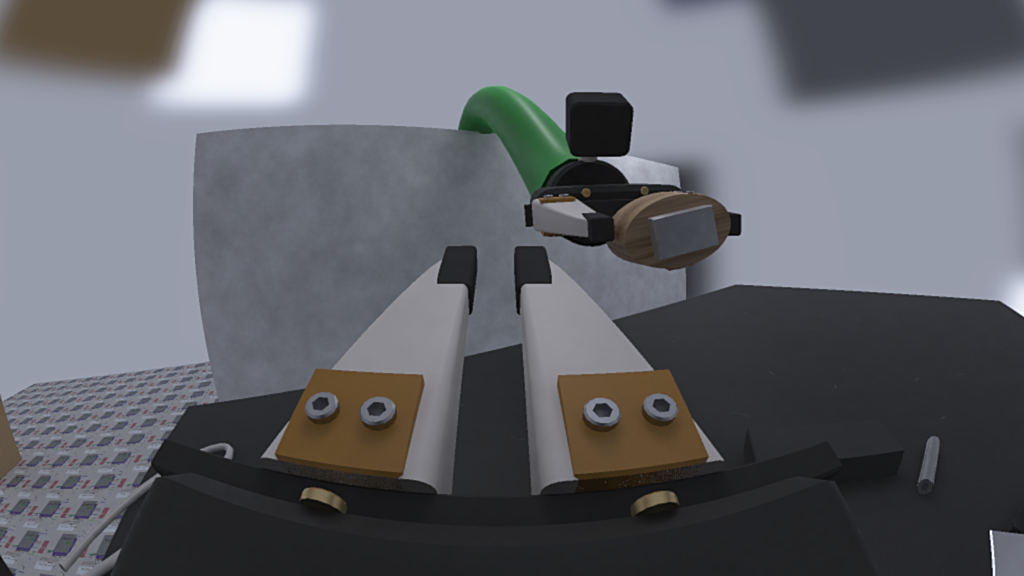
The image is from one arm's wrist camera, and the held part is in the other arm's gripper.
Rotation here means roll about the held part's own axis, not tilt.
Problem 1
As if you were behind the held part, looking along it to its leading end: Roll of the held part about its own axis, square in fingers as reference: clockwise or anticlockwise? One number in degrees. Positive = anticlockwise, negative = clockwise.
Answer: -11
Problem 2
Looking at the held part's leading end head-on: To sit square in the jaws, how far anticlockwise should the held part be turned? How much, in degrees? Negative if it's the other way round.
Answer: -11
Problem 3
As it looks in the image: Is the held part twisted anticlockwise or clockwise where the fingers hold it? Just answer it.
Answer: anticlockwise
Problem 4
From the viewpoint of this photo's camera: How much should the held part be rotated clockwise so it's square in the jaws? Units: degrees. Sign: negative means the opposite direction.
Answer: 11
